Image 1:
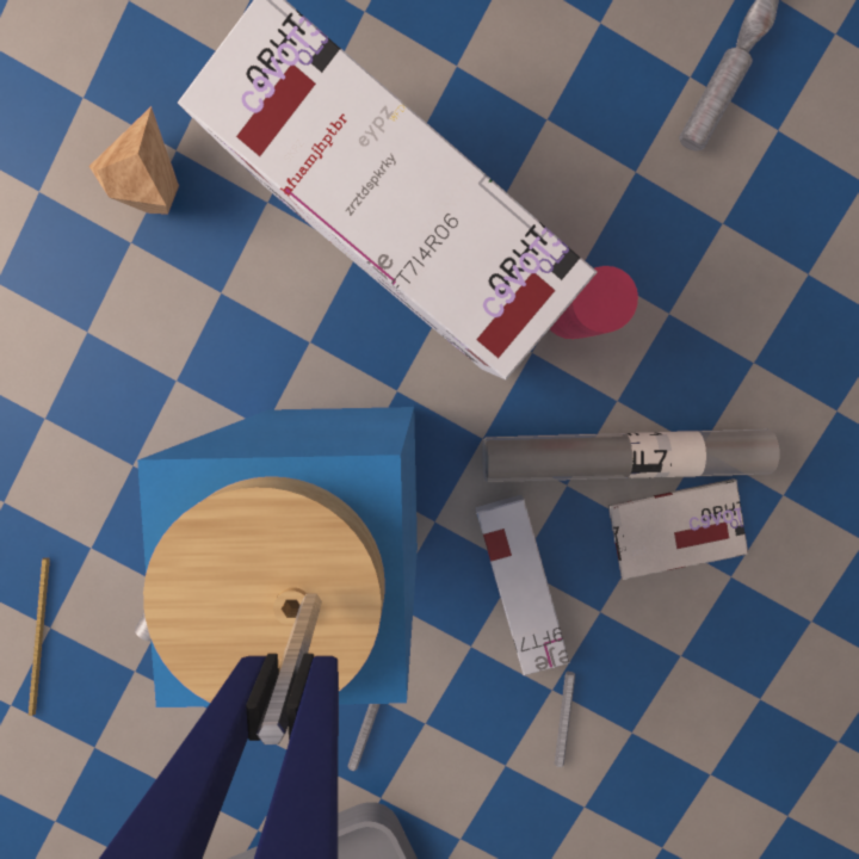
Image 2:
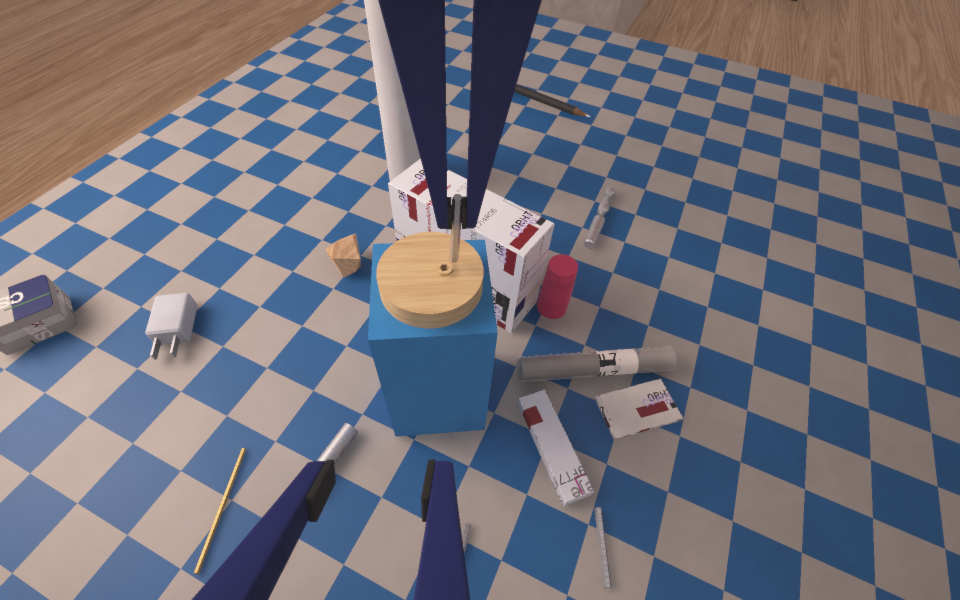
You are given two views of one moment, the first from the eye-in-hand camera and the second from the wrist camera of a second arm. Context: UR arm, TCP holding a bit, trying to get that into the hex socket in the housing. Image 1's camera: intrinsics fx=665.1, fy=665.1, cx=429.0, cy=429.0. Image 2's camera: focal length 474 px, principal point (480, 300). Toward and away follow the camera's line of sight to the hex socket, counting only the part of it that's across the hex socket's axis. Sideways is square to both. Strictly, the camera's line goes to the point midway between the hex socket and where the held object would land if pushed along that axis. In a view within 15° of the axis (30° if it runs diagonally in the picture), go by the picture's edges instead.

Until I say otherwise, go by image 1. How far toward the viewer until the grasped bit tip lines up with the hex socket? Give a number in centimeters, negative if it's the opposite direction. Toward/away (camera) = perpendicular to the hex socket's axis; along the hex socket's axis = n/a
-0.5
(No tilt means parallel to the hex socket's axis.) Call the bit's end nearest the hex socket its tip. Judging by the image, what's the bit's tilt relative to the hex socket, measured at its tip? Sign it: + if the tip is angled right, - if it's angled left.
-4°
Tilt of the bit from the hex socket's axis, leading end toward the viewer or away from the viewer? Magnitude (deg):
4° toward
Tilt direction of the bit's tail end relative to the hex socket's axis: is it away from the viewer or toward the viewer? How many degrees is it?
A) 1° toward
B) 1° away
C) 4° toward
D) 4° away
D
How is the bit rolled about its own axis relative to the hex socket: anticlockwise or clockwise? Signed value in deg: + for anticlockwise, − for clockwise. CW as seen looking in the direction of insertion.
-1
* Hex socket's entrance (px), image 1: (291, 608)
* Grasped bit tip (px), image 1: (312, 601)
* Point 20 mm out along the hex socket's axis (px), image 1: (268, 651)
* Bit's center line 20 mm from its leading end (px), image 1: (296, 652)
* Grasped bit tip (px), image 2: (454, 259)
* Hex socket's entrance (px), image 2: (444, 267)
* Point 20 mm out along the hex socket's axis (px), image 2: (443, 238)
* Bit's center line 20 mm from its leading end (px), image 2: (455, 232)
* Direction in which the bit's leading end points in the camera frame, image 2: [-0.08, 0.52, 0.85]
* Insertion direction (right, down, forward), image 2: [-0.04, 0.59, 0.80]
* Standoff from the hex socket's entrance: 0.2 cm
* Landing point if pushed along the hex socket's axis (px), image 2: (454, 263)
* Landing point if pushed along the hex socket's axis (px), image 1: (314, 596)
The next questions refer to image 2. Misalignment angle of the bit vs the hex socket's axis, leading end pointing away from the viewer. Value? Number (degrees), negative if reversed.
5
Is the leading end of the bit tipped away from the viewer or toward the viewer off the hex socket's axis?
Away
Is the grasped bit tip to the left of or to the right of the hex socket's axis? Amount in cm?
0.5 cm right
